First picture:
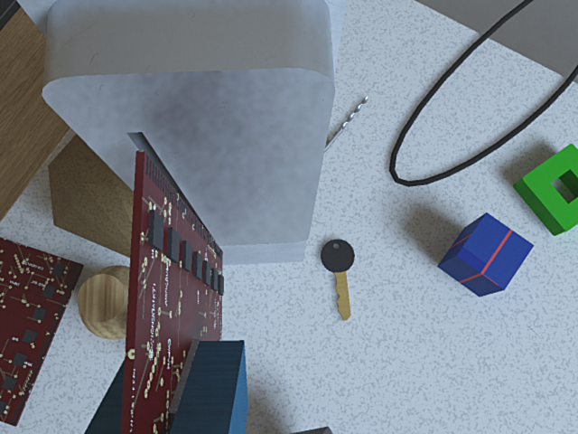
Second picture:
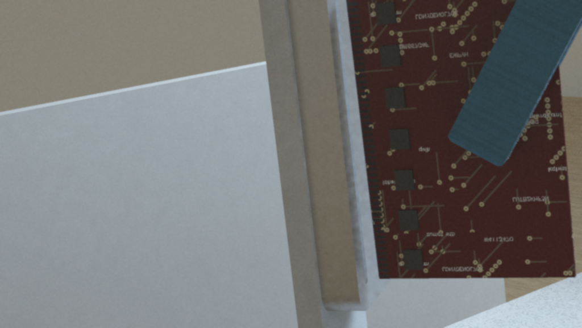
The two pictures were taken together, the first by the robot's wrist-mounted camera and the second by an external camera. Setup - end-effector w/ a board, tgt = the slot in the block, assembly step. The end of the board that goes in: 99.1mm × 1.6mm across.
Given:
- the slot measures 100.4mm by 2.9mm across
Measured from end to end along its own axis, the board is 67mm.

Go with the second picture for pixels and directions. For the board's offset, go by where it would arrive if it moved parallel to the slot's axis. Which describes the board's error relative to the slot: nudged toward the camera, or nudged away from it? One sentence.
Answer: It's nudged away from the camera.

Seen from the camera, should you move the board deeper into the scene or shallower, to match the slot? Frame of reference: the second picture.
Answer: Shallower
